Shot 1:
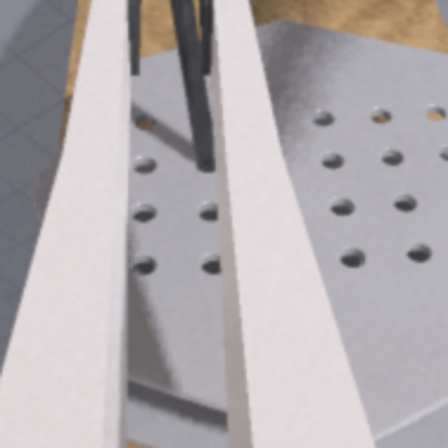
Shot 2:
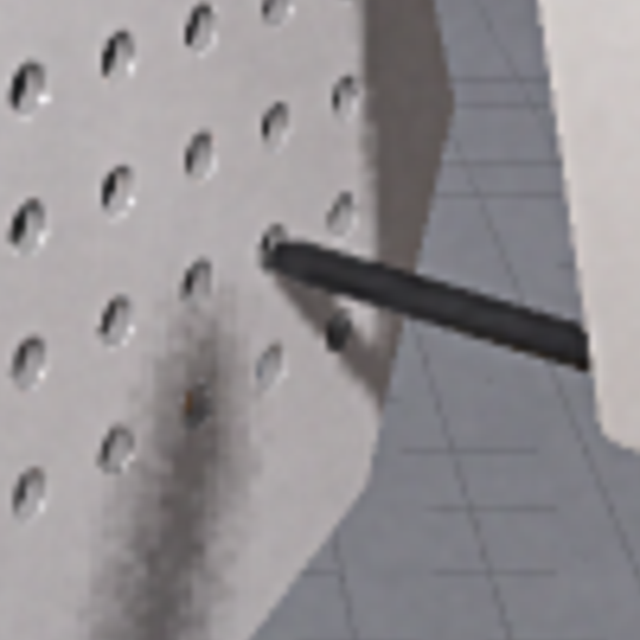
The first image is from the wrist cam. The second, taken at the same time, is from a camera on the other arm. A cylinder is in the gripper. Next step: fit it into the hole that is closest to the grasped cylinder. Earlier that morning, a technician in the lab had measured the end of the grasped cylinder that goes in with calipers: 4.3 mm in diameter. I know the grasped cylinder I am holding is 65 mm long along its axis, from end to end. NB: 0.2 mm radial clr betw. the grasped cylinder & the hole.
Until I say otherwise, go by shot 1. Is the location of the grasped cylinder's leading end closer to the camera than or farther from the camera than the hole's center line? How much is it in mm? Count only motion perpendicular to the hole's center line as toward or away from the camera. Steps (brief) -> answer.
Shot 1: leading end at (206, 160), hole at (207, 163)
Shot 2: leading end at (278, 254), hole at (274, 249)
Let g be the gap along the axis, d the offset away from shot 1's camera, and s the offset to the right in shot 1
s ≈ -0.2 mm
In shot 1 it looks 0.7 mm out along the axis: 0.69 g + 0.72 d = 0.7
In shot 2 it looks 0.4 mm across the axis (down is positive): 0.94 d + 0.34 s = 0.4
Solving: g = 0.5 mm, d = 0.5 mm
So: Farther, 0.5 mm
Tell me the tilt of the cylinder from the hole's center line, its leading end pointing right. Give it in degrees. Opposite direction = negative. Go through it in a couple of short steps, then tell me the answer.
Leading end at (206, 160)
30 mm back along its center line: (186, 32)
If it were straight, that would be at (209, 41)
The difference has a component of 23.4 px left
At about 5.65 px/mm, that's 23.4 / 5.65 = 4.1 mm
Its tail end leans asin(4.1 / 30) = 8° that way, so its leading end points right
So: 8
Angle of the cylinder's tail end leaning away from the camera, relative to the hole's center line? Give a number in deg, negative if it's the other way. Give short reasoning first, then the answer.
Leading end at (206, 160)
30 mm back along its center line: (186, 32)
If it were straight, that would be at (209, 41)
The difference has a component of 10.4 px farther from the camera
At about 3.44 px/mm, that's 10.4 / 3.44 = 3.0 mm
Its tail end leans asin(3.0 / 30) = 6° that way, so its leading end points closer to the camera
So: 6
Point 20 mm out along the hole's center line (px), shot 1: (209, 88)
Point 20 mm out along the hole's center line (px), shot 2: (449, 292)
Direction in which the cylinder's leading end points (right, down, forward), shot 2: [-0.89, -0.22, 0.40]
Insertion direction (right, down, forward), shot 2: [-0.83, -0.14, 0.54]
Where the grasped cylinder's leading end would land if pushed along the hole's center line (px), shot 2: (274, 253)
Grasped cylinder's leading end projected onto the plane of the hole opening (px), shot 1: (206, 162)
